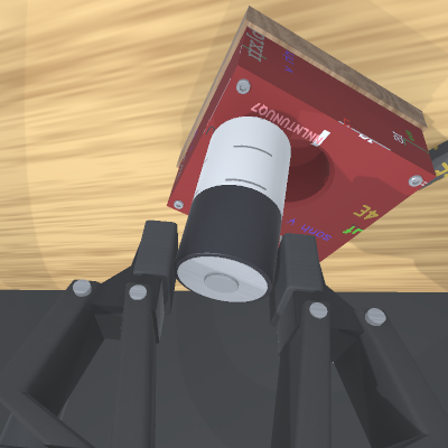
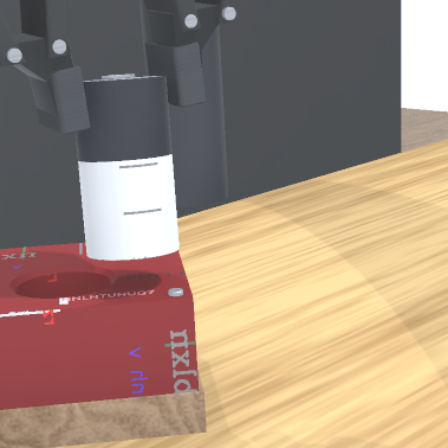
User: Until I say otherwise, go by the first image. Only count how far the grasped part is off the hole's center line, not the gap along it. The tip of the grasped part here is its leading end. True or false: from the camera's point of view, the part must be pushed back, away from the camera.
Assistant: True
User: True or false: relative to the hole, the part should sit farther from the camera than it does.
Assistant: True
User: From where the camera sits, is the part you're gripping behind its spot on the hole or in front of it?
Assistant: In front
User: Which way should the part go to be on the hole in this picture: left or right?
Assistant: right
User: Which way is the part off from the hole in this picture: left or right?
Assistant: left
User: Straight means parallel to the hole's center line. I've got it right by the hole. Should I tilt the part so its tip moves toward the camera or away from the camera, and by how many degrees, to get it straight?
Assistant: Tip away from the camera, 6.0°
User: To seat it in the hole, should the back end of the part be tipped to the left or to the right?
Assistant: right
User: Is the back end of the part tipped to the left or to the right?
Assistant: left
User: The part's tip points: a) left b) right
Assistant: b
